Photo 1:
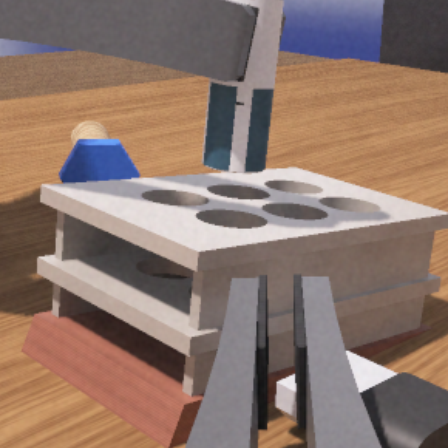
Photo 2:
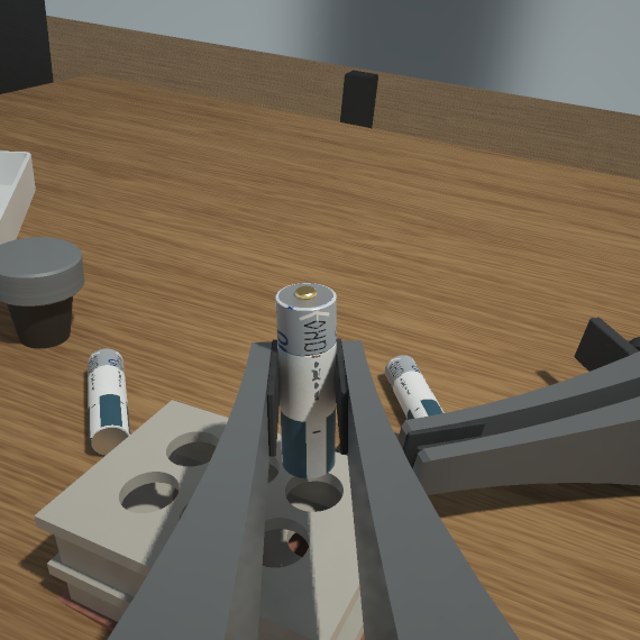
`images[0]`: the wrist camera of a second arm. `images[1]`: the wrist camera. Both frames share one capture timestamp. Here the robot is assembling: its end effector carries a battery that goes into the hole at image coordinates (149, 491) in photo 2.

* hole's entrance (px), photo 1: (293, 186)
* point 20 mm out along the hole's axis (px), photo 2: (140, 433)
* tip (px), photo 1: (233, 167)

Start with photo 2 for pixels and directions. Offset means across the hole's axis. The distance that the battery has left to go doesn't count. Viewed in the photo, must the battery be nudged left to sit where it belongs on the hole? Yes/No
Yes
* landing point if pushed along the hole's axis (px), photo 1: (228, 216)
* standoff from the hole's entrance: 11.4 mm
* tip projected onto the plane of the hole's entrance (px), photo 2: (309, 493)

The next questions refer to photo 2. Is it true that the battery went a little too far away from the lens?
No
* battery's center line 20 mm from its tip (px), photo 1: (242, 77)
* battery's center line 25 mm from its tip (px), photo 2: (307, 383)
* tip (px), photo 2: (308, 461)
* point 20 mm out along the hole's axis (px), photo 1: (302, 114)

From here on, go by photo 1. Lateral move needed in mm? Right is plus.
15.4 mm
